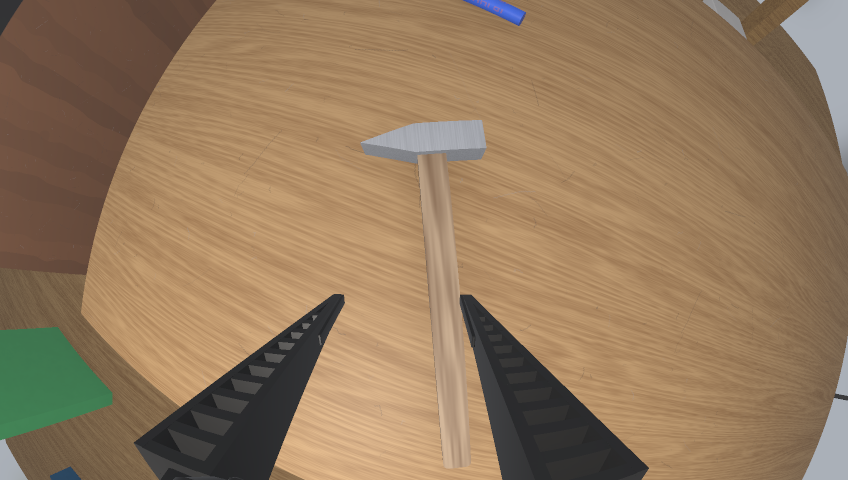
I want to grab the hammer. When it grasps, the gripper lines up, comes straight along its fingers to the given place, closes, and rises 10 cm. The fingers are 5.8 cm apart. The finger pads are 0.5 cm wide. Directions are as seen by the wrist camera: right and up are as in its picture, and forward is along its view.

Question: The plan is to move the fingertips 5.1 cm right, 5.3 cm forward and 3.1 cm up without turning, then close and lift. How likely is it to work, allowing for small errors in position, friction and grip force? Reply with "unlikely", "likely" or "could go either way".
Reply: unlikely

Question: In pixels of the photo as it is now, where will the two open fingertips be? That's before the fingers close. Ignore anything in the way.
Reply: [439, 238] and [524, 237]

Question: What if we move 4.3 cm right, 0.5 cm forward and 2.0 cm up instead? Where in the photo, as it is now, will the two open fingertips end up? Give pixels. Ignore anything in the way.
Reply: [429, 259] and [538, 258]

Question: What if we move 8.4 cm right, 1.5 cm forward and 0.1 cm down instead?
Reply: [503, 296] and [593, 291]
